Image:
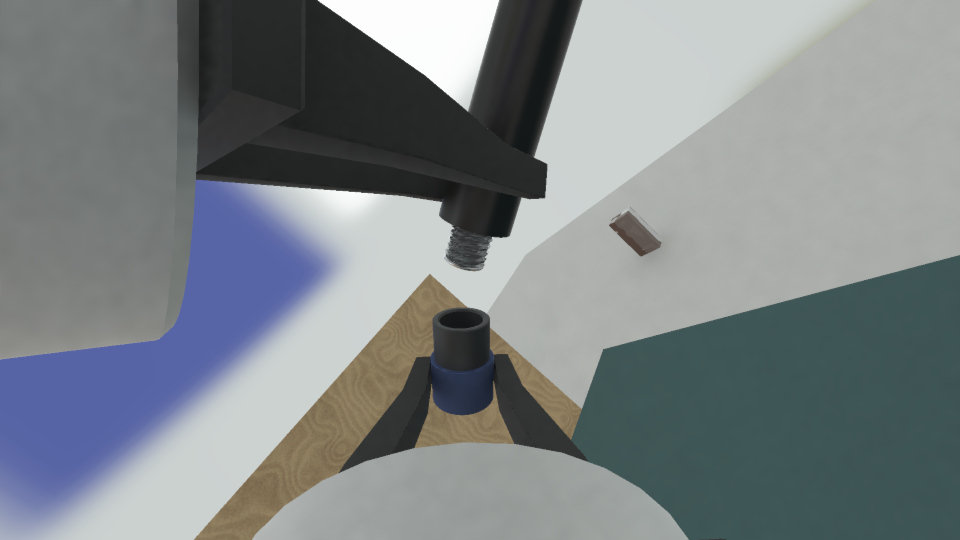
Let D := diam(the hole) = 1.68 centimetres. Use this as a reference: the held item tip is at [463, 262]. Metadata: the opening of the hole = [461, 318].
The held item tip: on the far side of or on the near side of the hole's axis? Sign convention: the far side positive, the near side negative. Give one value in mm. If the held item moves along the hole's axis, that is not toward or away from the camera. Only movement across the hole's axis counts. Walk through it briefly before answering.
Tip at [463, 262], hole at [461, 318]
Gap along the axis ≈ 21.9 mm
Pushed straight in, it lands at [464, 316]
Its miss has a component of 1.4 px to the far side
Scale that way ≈ 1.06 px/mm
Offset = 1.4 / 1.06 = 1.3 mm
Final answer: 1.3
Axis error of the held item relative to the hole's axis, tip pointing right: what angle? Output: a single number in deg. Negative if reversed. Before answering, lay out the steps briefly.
Tip at [463, 262]
50 mm back along its center line: [505, 120]
If it were straight, that would be at [459, 115]
The difference has a component of 44.4 px right
At about 3.09 px/mm, that's 44.4 / 3.09 = 14.4 mm
Its tail end leans asin(14.4 / 50) = 17° that way, so its tip points left
Final answer: -17
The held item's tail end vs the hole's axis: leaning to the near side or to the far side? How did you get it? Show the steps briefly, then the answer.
If it were straight, the held item would be seen about 75° from end-on
It's seen about 70° from end-on
Its tail end leans 75 - 70 = 5° to the near side, so its tip points to the far side
Final answer: Near side
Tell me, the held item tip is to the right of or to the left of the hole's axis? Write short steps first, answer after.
Tip at [463, 262], hole at [461, 318]
Gap along the axis ≈ 21.9 mm
Pushed straight in, it lands at [464, 316]
Its miss has a component of 3.5 px right
Scale that way ≈ 2.57 px/mm
Offset = 3.5 / 2.57 = 1.4 mm
Final answer: Right
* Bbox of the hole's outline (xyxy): [439, 309, 482, 327]
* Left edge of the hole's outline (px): [439, 318]
